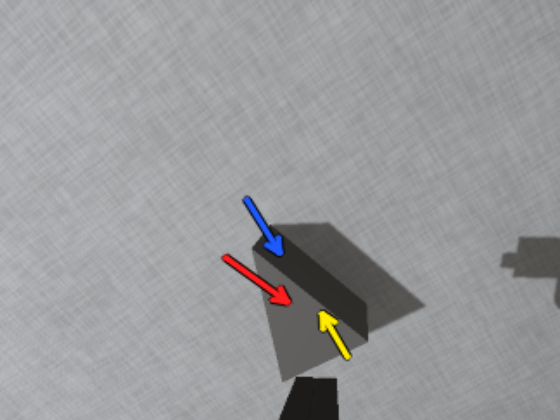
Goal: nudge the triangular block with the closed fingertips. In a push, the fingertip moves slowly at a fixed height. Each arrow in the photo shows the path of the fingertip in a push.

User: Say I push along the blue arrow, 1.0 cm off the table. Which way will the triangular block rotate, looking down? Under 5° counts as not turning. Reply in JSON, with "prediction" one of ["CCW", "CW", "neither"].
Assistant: {"prediction": "neither"}
